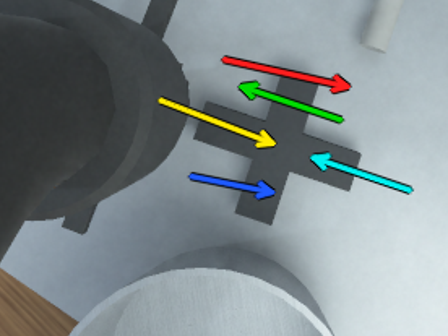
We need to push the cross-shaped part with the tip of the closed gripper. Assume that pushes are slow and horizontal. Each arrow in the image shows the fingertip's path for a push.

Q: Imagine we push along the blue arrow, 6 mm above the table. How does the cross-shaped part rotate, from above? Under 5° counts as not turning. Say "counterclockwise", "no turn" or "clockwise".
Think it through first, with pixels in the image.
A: The push goes from (191, 176) to (271, 192).
In the image, it goes mostly right.
The center of mass is at (277, 145).
The push's line passes below the center of mass.
Pushing right, below the center of mass, turns it counterclockwise.
Answer: counterclockwise
